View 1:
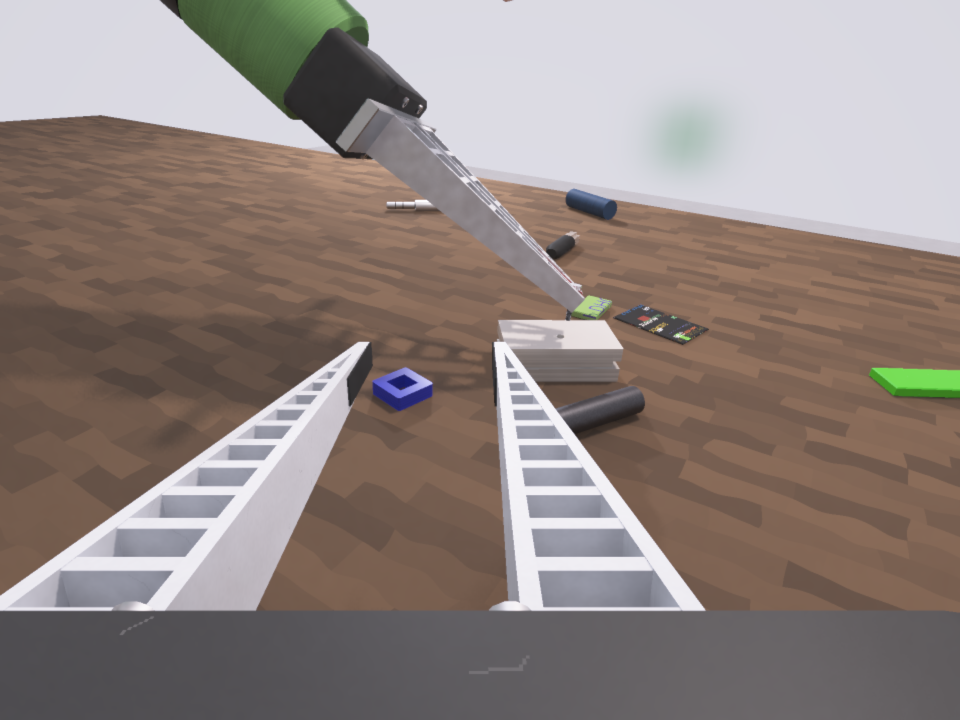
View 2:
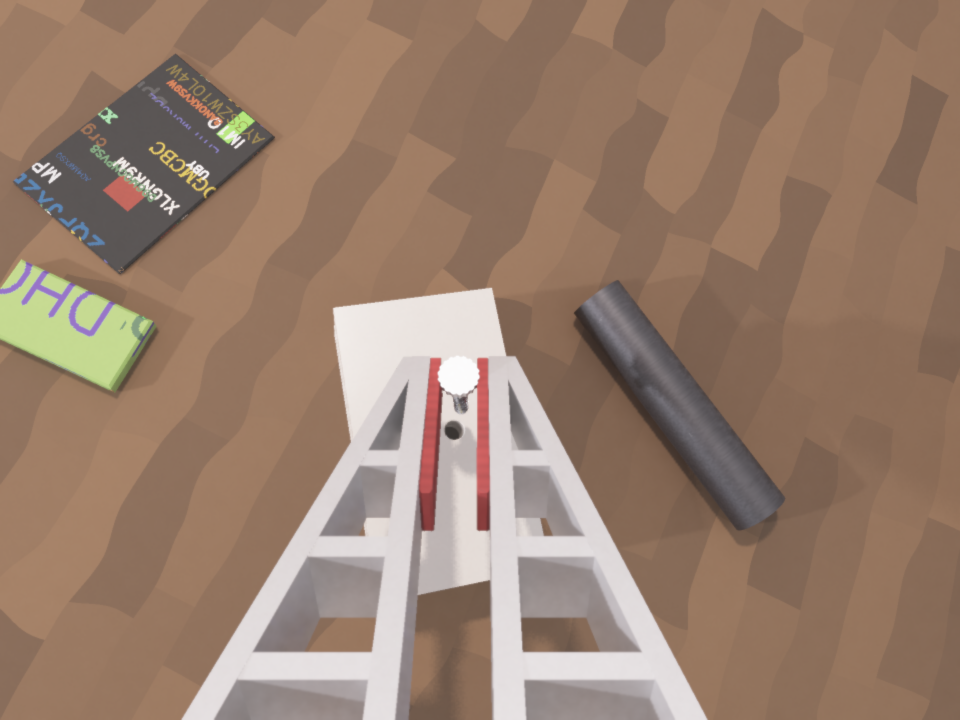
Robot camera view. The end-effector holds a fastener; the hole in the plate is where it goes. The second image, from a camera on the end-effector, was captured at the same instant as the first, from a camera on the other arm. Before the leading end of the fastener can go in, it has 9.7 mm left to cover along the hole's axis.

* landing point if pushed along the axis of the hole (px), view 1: [565, 336]
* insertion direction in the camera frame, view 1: [-0.04, 0.88, 0.47]
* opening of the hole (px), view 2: [454, 429]

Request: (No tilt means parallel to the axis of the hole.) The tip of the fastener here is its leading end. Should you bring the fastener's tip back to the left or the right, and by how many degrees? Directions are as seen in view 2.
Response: The left, 10°

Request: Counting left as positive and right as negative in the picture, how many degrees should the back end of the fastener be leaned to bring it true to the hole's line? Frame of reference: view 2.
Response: -10°
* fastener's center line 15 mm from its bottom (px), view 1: [573, 292]
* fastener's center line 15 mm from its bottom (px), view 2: [459, 383]

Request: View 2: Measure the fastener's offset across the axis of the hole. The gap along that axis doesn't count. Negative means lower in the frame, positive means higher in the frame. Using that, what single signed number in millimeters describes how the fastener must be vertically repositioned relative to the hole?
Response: -3 mm

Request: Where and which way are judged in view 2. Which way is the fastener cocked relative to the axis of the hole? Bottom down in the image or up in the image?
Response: down

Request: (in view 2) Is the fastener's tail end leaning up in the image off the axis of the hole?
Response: yes
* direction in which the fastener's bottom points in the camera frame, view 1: [-0.15, 0.93, 0.32]
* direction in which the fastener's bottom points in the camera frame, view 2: [0.00, 0.36, 0.93]
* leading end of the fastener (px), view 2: [461, 407]
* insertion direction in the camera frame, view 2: [-0.17, 0.27, 0.95]
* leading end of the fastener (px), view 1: [567, 320]
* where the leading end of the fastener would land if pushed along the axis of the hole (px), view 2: [454, 417]
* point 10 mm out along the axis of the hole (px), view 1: [562, 319]
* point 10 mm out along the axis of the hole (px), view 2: [461, 420]
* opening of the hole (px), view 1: [560, 336]

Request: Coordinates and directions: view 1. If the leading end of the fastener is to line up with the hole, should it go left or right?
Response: left

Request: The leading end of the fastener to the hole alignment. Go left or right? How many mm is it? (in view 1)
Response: left, 3 mm
